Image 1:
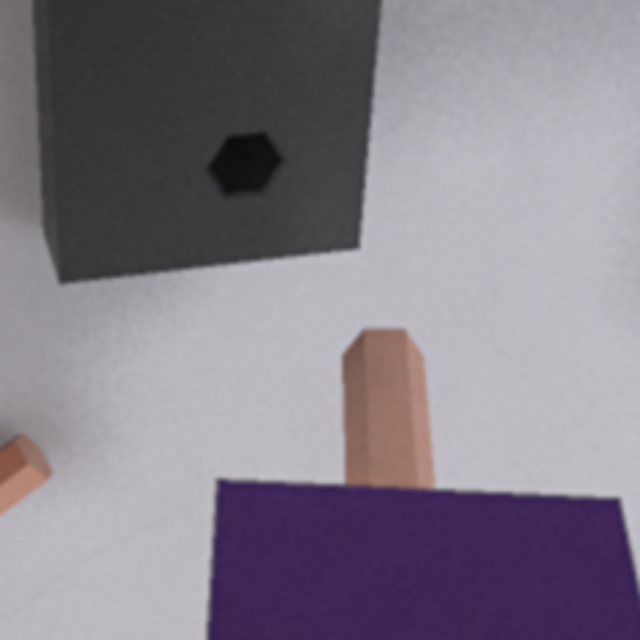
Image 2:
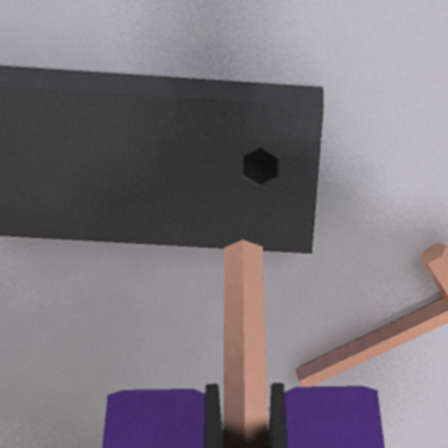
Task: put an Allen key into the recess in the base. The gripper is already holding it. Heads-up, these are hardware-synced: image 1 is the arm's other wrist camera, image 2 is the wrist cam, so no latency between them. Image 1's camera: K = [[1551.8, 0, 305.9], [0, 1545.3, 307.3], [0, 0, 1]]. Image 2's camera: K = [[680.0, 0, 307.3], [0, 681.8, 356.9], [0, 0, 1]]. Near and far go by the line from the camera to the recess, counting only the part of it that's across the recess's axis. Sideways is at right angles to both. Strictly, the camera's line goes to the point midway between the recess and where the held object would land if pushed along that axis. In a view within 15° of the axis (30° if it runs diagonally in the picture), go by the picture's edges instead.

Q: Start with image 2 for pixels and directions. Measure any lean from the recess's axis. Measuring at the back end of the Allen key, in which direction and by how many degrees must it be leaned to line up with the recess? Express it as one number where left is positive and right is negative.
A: +6°

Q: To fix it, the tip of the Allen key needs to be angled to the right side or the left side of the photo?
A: It needs to be angled to the right side.

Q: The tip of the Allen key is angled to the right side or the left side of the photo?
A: It is angled to the left side.

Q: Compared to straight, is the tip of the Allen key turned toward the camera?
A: Yes

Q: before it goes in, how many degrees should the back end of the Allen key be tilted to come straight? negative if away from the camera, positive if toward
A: +16°

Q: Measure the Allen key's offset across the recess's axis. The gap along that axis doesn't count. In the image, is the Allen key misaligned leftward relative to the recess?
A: Yes

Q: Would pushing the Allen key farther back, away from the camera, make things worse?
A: No

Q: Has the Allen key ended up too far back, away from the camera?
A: No
